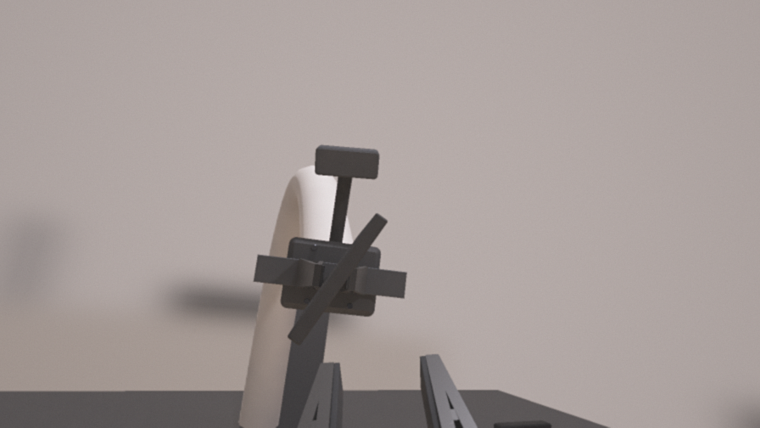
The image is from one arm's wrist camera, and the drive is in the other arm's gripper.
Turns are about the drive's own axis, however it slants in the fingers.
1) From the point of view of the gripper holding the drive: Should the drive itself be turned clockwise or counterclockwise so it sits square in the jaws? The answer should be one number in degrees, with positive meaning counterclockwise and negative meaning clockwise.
-28.7
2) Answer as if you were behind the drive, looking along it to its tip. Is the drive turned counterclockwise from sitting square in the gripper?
yes
